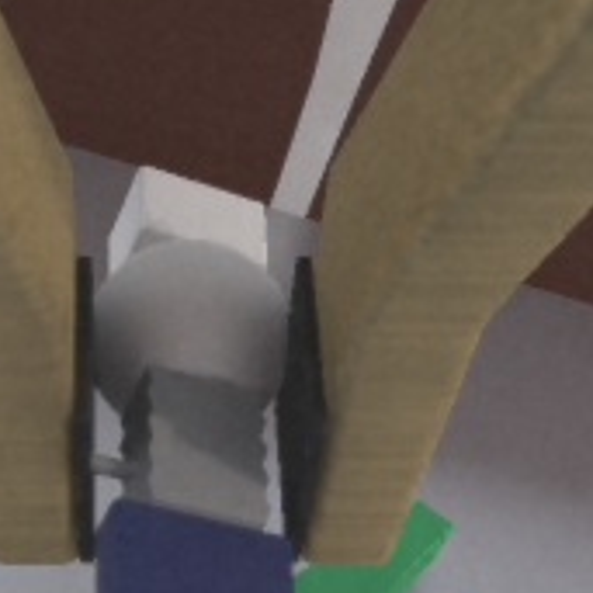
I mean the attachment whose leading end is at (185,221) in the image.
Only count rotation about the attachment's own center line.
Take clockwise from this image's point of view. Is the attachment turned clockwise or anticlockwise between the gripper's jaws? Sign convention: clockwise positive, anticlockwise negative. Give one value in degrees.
20
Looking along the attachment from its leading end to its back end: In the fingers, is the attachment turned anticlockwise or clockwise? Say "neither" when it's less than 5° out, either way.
anticlockwise
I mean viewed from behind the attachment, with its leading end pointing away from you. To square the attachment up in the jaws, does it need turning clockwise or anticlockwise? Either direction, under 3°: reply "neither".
anticlockwise
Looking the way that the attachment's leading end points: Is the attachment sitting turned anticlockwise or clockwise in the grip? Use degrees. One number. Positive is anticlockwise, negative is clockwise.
-20
